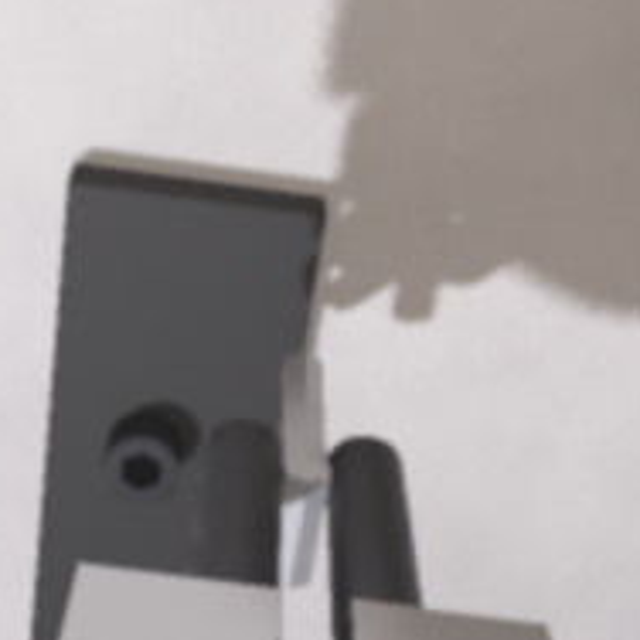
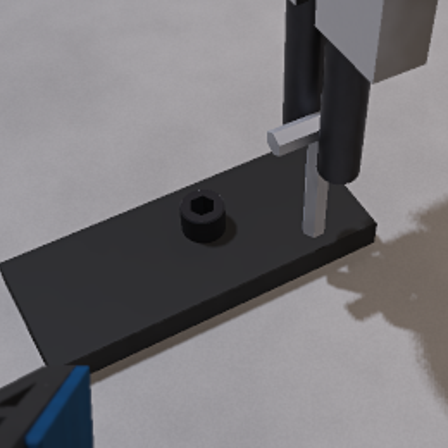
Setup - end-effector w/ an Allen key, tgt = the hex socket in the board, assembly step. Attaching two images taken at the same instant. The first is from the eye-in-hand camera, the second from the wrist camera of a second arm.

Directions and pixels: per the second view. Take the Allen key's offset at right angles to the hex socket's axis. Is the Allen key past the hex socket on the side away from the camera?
No
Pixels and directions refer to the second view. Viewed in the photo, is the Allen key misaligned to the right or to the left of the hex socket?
Right
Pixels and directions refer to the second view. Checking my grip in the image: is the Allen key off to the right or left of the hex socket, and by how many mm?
Right, 28.6 mm
